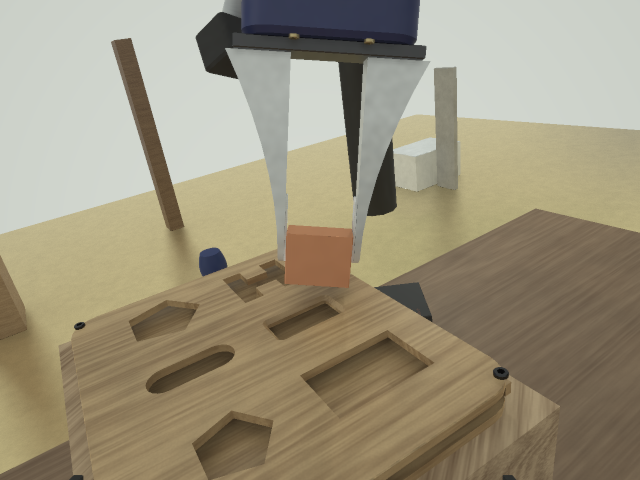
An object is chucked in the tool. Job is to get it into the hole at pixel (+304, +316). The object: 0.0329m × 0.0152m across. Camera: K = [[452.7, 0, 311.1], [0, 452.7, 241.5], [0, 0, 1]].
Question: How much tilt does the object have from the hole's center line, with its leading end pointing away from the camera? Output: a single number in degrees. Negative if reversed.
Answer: -5
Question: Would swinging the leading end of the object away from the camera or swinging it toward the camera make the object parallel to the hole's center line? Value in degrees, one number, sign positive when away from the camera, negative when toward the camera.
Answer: 5
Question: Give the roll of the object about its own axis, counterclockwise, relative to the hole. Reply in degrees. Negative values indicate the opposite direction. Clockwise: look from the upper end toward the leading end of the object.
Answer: -32
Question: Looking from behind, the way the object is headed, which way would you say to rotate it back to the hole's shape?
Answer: Counterclockwise.
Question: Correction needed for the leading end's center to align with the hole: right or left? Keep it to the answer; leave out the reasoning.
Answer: left
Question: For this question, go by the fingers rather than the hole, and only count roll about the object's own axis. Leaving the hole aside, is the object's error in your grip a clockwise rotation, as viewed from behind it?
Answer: Yes
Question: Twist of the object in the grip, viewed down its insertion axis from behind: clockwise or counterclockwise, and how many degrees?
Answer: Clockwise 6°
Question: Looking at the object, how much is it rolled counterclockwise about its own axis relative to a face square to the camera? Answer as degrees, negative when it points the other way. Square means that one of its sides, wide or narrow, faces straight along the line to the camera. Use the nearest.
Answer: 0
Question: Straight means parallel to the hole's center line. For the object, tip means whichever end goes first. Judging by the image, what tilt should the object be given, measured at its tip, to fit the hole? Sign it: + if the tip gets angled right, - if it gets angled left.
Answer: 12°
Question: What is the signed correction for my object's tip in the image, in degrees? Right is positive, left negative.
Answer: 12°
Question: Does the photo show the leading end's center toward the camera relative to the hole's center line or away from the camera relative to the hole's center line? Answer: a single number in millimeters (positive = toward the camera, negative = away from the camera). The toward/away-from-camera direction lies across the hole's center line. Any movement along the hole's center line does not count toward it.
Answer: -18
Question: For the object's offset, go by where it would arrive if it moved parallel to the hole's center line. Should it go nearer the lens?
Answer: Yes
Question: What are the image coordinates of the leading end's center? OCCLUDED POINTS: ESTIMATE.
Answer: (316, 280)
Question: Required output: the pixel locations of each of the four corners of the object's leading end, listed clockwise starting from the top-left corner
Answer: (286, 272), (347, 276), (349, 288), (284, 283)
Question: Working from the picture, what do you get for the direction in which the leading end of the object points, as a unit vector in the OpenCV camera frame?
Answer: [-0.06, 0.95, 0.32]
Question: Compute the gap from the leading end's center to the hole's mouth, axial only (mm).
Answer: 9
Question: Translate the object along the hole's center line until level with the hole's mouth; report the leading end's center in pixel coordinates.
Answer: (319, 294)
